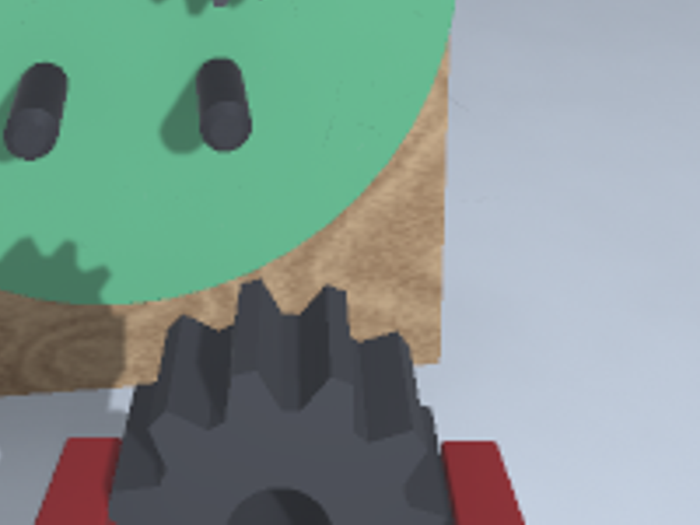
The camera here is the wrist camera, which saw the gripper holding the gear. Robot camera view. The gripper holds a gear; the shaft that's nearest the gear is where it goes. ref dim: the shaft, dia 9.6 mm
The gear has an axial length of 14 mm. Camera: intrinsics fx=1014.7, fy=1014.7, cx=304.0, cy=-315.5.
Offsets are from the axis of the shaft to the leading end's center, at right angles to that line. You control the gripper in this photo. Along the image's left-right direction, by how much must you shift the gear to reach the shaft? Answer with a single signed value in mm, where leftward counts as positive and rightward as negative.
+1 mm
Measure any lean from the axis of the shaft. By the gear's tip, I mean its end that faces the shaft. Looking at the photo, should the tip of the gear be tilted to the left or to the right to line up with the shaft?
To the left.
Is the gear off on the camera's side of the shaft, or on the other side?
the camera's side
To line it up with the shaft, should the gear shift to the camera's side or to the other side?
the other side
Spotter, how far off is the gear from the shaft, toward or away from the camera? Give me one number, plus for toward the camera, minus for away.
+6 mm
